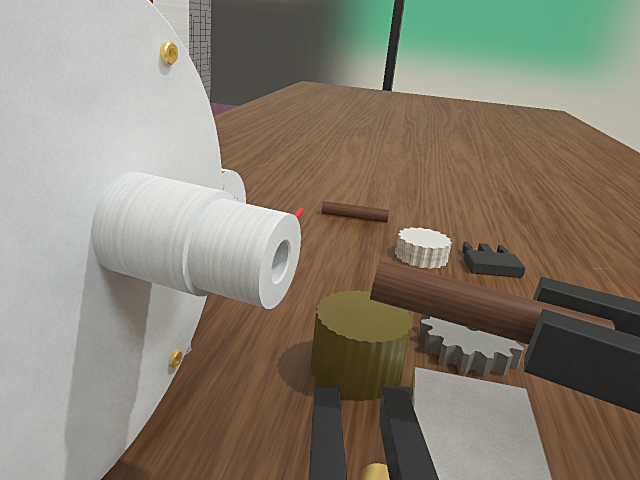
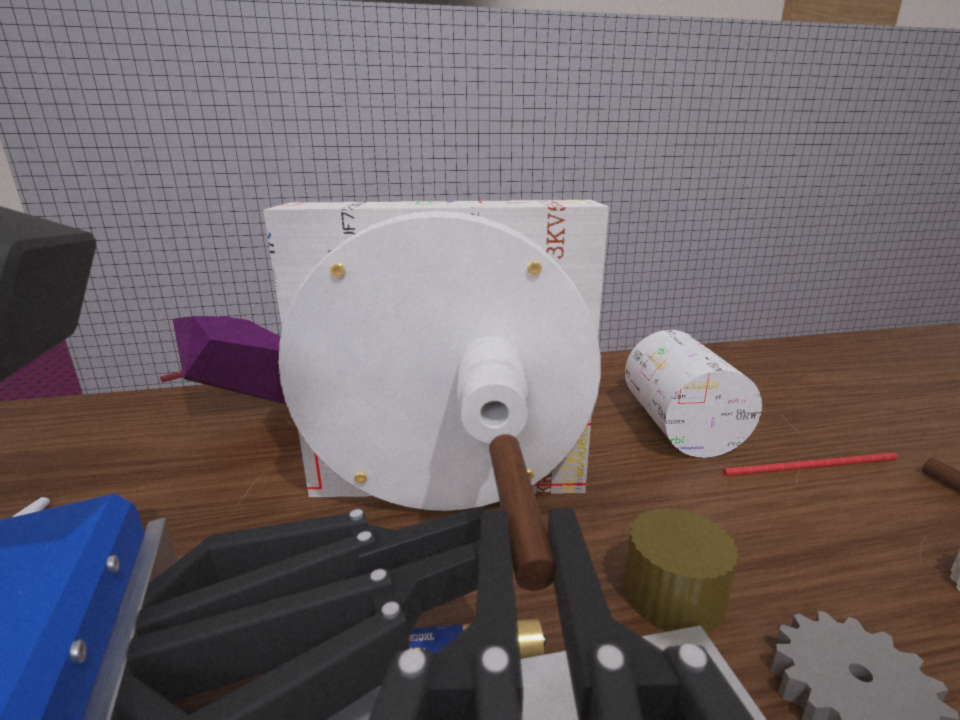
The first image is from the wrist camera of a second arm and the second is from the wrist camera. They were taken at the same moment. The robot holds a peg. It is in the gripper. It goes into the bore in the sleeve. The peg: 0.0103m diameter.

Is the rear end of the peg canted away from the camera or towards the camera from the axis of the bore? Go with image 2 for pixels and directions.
Away
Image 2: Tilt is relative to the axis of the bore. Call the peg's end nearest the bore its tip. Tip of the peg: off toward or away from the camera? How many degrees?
Toward, 4°
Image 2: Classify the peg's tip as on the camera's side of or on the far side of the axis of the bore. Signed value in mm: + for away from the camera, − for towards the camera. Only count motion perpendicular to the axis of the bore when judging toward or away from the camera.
-0.5
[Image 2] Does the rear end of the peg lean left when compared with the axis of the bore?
No
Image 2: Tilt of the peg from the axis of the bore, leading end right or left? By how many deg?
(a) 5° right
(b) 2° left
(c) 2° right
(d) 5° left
d
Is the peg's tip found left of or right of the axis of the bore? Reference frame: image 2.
Right
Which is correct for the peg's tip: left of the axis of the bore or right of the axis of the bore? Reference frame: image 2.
Right
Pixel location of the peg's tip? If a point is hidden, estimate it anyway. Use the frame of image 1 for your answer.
(375, 279)
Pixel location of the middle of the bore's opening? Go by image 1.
(281, 261)
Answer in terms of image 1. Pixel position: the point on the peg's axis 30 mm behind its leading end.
(500, 313)
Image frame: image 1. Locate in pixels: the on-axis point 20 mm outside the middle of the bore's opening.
(355, 280)
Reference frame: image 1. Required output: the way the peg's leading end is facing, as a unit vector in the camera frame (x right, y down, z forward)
[-0.95, -0.25, 0.20]
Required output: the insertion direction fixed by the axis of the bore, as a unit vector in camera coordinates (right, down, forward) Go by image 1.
[-0.92, -0.22, 0.31]
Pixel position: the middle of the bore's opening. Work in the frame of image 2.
(494, 414)
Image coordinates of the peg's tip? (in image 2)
(504, 447)
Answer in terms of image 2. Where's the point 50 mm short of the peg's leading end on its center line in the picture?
(534, 566)
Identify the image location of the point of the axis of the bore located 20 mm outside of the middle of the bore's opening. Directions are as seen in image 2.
(496, 441)
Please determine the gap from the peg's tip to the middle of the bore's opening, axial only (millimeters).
24.5 mm
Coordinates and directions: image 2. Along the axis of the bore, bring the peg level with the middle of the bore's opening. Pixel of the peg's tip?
(500, 412)
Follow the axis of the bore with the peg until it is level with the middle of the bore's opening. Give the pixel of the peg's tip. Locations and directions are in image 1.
(285, 256)
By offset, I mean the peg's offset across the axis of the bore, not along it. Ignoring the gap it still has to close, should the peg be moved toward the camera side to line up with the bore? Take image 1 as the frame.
Yes
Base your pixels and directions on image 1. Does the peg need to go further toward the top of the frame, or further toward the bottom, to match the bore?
Further toward the bottom
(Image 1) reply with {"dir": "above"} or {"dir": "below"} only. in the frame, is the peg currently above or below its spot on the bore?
{"dir": "above"}
